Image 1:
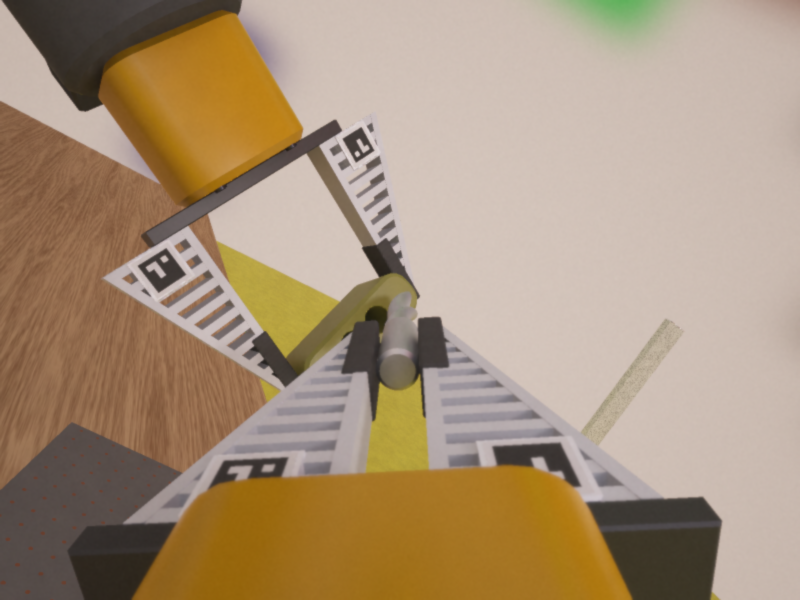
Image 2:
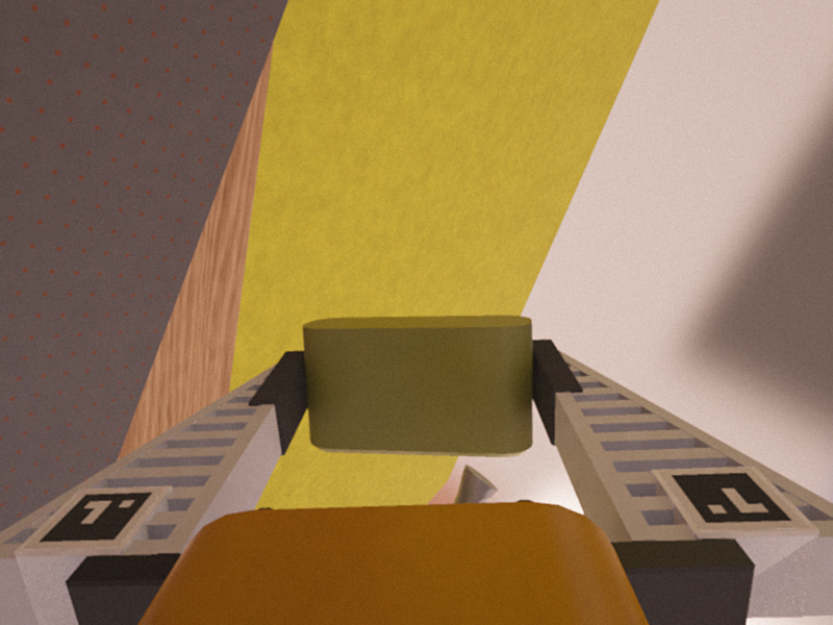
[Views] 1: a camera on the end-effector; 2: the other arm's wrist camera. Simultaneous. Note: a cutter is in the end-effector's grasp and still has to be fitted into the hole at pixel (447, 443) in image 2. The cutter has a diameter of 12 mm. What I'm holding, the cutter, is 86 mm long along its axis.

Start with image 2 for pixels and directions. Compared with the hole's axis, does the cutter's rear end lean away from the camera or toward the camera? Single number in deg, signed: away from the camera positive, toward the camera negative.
-5
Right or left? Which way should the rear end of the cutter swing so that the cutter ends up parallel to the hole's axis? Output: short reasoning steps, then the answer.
Leading end at [481, 477]
10 mm back along its center line: [463, 505]
If it were straight, that would be at [481, 509]
The difference has a component of 18.8 px left
At about 3.44 px/mm, that's 18.8 / 3.44 = 5.5 mm
Its rear end leans asin(5.5 / 10) = 33° that way, so its leading end points right
Final answer: Right
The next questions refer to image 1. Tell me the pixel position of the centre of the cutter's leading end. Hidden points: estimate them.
[403, 304]
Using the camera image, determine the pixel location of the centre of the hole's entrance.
[377, 319]
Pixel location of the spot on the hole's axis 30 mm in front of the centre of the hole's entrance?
[410, 314]
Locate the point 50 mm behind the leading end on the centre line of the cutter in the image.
[400, 335]
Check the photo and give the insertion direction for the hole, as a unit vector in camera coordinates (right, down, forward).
[-0.45, 0.09, 0.89]
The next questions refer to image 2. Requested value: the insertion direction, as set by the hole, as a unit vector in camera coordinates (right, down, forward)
[-0.04, -0.99, -0.14]
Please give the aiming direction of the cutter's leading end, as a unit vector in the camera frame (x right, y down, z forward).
[0.52, -0.85, -0.10]
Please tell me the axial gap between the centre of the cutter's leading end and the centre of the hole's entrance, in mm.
10.5 mm
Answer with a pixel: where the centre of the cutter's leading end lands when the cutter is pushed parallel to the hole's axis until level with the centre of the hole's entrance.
[480, 442]
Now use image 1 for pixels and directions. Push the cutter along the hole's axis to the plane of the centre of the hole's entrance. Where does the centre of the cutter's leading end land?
[392, 306]
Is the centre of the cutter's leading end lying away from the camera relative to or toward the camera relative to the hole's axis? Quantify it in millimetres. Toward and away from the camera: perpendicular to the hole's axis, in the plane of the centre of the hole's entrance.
Away, 8.3 mm
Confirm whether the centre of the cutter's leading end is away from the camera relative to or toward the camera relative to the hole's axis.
Away
